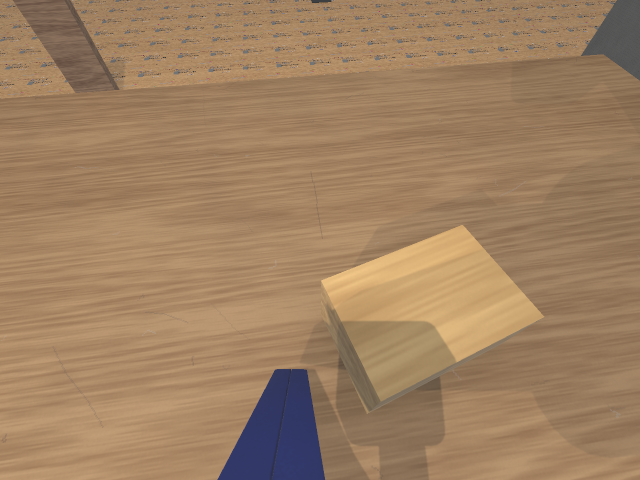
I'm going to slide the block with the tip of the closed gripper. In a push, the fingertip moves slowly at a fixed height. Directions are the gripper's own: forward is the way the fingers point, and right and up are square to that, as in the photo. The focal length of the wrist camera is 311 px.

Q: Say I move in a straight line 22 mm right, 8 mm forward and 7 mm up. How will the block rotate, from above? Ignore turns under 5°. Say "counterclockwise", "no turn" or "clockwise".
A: no turn
